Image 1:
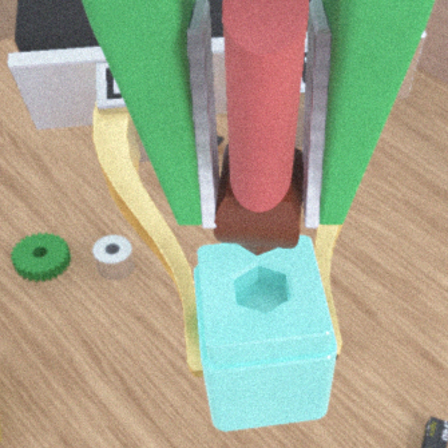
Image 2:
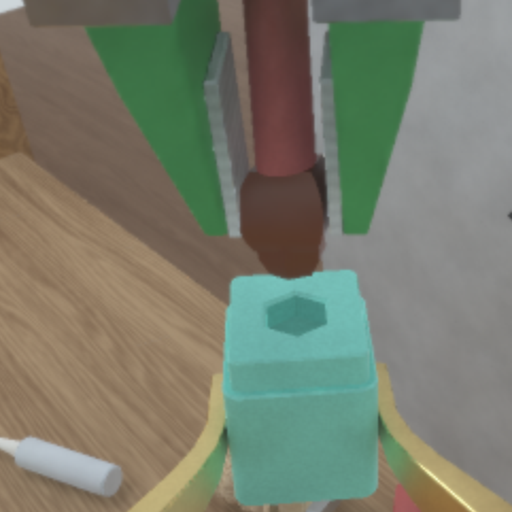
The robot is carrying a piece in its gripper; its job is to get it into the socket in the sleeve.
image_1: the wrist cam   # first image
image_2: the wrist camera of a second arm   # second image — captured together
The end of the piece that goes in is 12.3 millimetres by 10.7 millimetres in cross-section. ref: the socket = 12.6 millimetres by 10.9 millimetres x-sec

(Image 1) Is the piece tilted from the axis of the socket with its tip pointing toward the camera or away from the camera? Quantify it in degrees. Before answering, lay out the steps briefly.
If it were straight, the piece would be seen about 43° from end-on
It's seen about 32° from end-on
Its tail end leans 43 - 32 = 11° toward the camera, so its tip points away from the camera
Answer: away, 11°

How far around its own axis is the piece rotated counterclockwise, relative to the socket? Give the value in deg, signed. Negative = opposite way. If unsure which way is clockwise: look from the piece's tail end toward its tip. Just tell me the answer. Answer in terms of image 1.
-12

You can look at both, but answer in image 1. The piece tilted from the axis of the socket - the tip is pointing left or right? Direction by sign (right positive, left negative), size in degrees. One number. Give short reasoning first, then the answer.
Tip at (259, 236)
30 mm back along its center line: (262, 124)
If it were straight, that would be at (255, 96)
The difference has a component of 6.2 px right
At about 6.87 px/mm, that's 6.2 / 6.87 = 0.9 mm
Its tail end leans asin(0.9 / 30) = 2° that way, so its tip points left
Answer: -2

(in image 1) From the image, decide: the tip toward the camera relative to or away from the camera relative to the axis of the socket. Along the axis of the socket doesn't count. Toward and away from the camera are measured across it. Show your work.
Image 1: tip at (259, 236), socket at (261, 286)
Image 2: tip at (293, 270), socket at (296, 312)
Let g be the gap along the axis, d the offset away from image 1's camera, and s the offset to the right in image 1
s ≈ -0.3 mm
In image 1 it looks 9.4 mm out along the axis: 0.62 g + 0.78 d = 9.4
In image 2 it looks 7.3 mm out along the axis: 0.8 g - 0.6 d + 0.07 s = 7.3
Solving: g = 11.4 mm, d = 3.0 mm
Answer: away

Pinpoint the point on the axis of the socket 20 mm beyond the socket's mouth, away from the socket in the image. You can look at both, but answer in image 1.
(260, 214)

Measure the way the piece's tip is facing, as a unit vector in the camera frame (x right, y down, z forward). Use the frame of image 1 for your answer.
[-0.04, 0.41, 0.91]

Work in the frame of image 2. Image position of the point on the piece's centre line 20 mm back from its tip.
(286, 159)

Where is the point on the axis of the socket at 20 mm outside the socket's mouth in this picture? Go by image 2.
(290, 219)

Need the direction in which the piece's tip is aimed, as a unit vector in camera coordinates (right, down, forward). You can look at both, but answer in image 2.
[0.04, 0.94, 0.34]

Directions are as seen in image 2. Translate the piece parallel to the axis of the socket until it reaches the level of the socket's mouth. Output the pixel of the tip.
(296, 322)

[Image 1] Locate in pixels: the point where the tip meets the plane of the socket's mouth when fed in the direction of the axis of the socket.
(260, 275)
